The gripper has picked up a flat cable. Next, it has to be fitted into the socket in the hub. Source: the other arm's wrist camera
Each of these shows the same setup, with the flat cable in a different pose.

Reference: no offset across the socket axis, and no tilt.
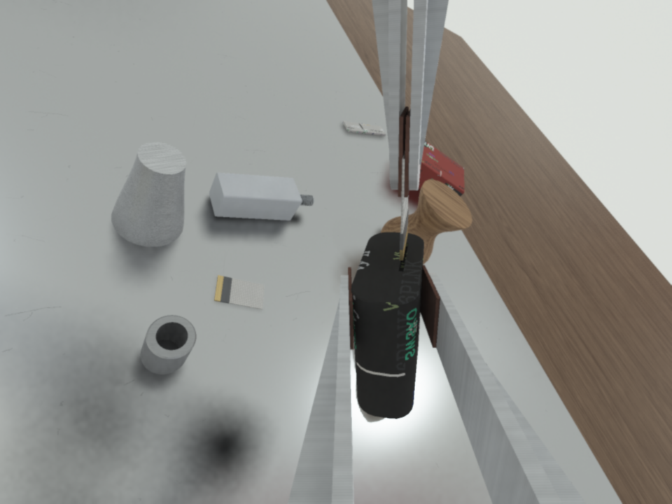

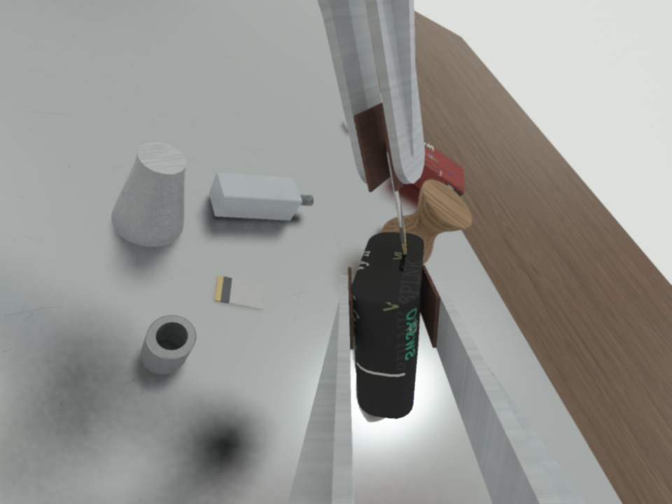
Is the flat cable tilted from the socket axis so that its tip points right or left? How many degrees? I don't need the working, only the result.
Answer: Right, 10 degrees
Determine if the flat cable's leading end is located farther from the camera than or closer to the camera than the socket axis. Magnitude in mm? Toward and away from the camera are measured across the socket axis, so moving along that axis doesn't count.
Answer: Closer, 0.1 mm
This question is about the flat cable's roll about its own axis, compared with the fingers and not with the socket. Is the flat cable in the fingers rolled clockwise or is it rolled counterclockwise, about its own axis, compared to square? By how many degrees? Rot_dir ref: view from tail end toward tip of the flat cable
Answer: Counterclockwise, 25 degrees
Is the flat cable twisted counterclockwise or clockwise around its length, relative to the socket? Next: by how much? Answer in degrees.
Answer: Counterclockwise, 7 degrees
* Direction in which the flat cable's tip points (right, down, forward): [0.23, 0.87, 0.44]
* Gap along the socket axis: 6.3 mm

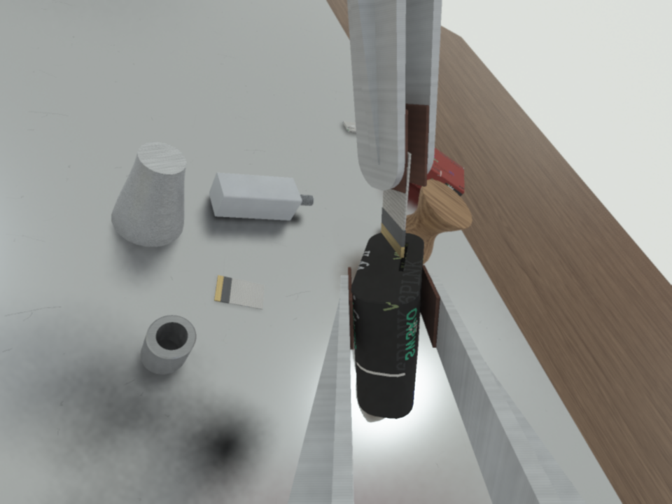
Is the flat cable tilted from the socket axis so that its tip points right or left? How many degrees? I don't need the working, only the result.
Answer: Left, 3 degrees
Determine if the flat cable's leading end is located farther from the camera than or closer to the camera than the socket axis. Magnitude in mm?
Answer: Closer, 1.8 mm
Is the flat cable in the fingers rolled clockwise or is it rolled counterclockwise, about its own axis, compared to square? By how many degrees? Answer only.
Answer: Clockwise, 22 degrees
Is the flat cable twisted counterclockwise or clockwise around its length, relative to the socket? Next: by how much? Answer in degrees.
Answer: Counterclockwise, 27 degrees
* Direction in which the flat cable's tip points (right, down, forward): [0.02, 0.87, 0.49]
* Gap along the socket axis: 5.9 mm

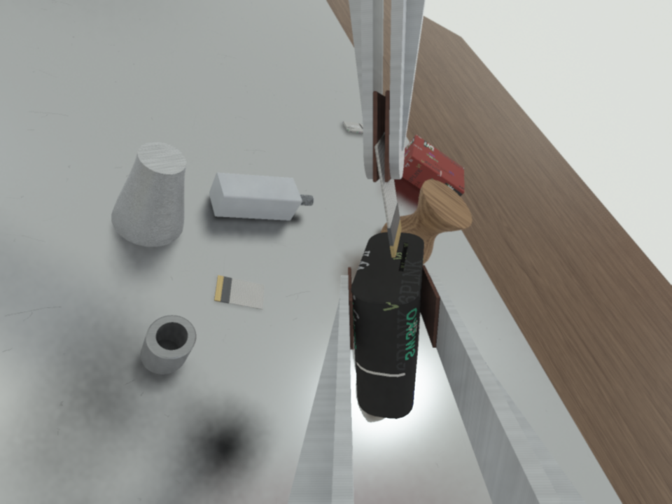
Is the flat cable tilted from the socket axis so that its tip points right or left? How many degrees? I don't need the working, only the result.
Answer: Right, 8 degrees
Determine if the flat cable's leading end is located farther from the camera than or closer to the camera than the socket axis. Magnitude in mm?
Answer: Closer, 8.8 mm
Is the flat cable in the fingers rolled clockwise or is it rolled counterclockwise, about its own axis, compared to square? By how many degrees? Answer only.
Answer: 0 degrees
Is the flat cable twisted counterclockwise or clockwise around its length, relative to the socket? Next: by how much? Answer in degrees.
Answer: 0 degrees
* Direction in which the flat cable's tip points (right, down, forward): [0.21, 0.87, 0.44]
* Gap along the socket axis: 10.2 mm

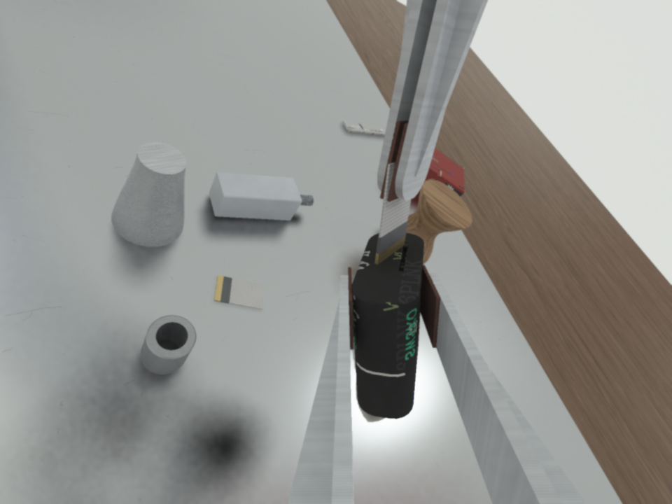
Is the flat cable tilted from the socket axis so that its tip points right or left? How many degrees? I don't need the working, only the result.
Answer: Left, 7 degrees
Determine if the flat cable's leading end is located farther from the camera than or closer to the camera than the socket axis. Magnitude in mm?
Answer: Closer, 0.9 mm
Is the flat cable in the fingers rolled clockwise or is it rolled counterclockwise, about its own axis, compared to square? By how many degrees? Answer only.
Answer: 0 degrees
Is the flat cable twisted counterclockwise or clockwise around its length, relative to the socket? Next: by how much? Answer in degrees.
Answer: Clockwise, 22 degrees
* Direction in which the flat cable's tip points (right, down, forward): [-0.06, 0.89, 0.46]
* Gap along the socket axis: 1.2 mm

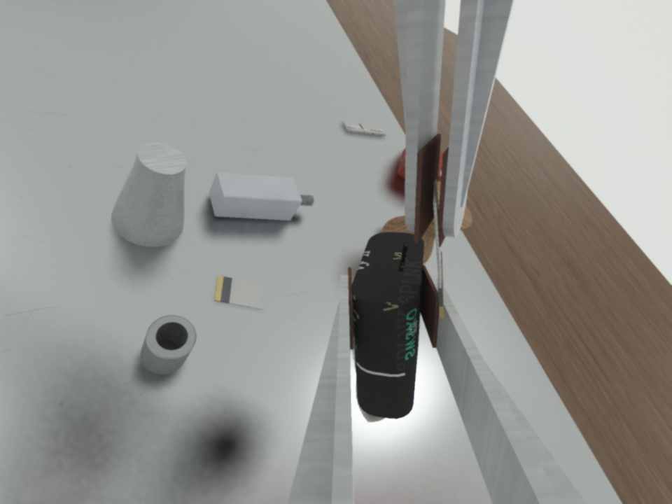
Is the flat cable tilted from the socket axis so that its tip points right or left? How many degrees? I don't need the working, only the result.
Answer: Right, 7 degrees
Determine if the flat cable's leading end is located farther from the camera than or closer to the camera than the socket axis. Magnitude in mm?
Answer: Closer, 23.8 mm
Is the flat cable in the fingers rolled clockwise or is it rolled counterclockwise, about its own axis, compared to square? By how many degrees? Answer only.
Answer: Counterclockwise, 13 degrees
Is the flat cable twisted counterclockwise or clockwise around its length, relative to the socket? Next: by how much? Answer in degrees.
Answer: Counterclockwise, 1 degree
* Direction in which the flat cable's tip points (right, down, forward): [0.18, 0.87, 0.46]
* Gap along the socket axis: 0.2 mm

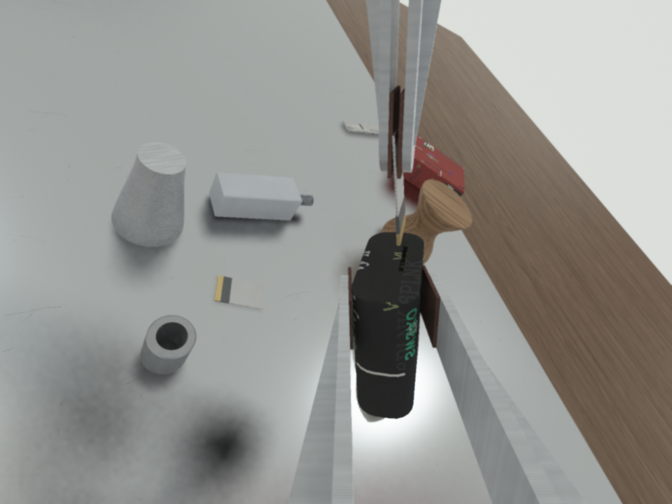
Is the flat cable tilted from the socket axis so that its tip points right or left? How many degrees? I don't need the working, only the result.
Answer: Right, 3 degrees
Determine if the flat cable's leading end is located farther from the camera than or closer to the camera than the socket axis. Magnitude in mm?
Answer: Closer, 2.4 mm
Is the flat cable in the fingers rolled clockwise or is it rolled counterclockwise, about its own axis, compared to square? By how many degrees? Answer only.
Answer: 0 degrees
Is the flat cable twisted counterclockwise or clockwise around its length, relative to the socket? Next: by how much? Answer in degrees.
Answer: 0 degrees
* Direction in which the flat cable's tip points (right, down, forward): [0.12, 0.89, 0.43]
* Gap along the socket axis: 10.5 mm

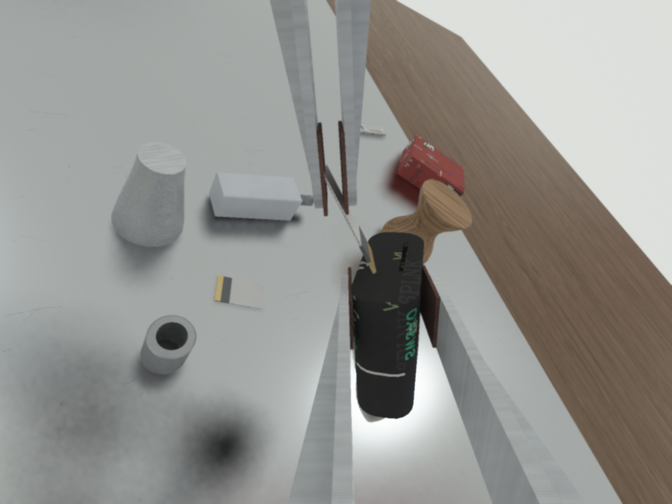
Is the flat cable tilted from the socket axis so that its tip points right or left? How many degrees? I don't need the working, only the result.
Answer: Right, 24 degrees
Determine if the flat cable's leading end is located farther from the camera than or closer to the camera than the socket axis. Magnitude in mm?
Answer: Closer, 10.6 mm
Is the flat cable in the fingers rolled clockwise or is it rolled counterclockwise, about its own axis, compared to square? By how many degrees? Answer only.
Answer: Clockwise, 2 degrees
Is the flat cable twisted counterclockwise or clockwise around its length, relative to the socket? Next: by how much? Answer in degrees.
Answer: Counterclockwise, 16 degrees
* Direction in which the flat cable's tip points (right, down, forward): [0.46, 0.83, 0.31]
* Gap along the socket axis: 4.2 mm
